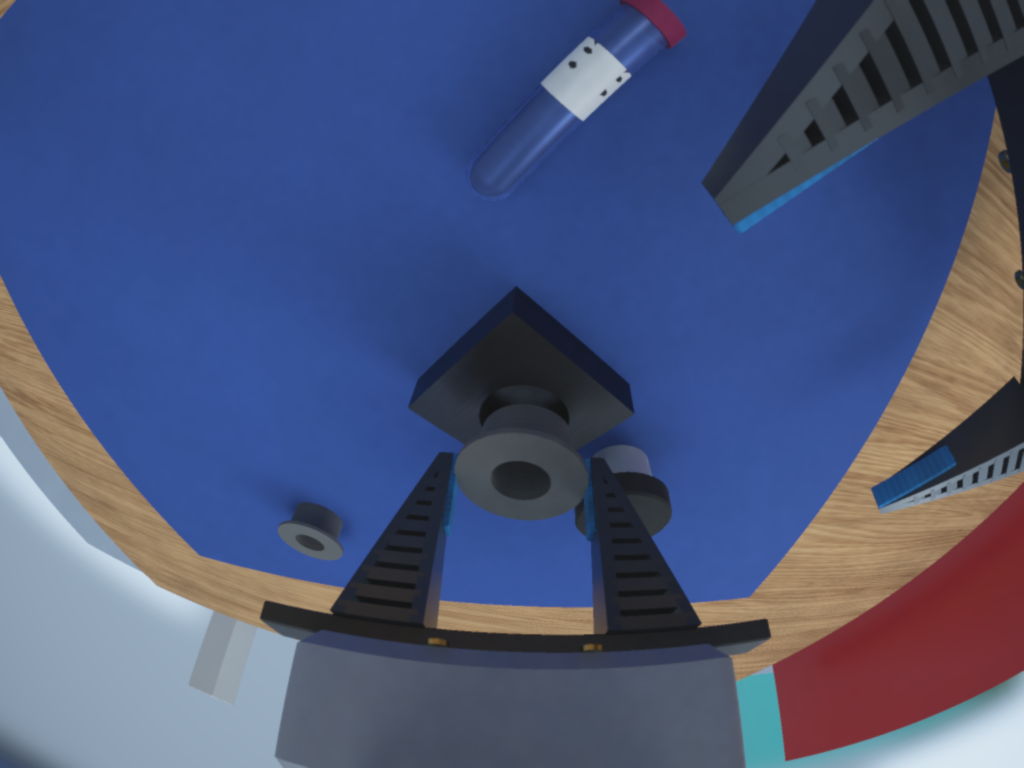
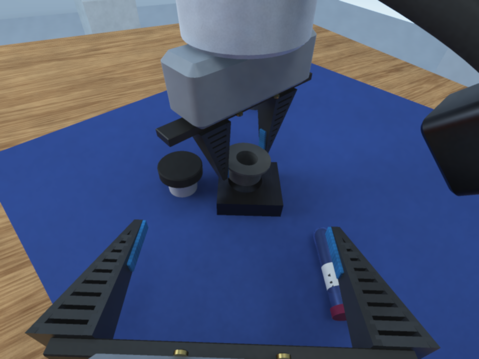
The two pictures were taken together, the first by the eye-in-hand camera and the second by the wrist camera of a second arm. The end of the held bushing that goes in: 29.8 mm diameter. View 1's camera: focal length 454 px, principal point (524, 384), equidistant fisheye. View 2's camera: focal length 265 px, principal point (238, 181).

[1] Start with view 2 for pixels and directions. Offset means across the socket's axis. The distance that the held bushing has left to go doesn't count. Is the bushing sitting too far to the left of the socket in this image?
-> Yes
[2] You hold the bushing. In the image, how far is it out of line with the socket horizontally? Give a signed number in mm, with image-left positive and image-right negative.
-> +1.2 mm
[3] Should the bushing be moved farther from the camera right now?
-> Yes
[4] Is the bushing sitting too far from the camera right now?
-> No
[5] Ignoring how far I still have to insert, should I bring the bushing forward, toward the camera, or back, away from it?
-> I should bring it back.
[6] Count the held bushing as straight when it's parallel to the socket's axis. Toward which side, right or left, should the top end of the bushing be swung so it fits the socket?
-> left
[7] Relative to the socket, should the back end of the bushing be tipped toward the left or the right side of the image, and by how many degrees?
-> Toward the left side, 4 degrees
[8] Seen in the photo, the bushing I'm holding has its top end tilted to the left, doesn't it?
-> No
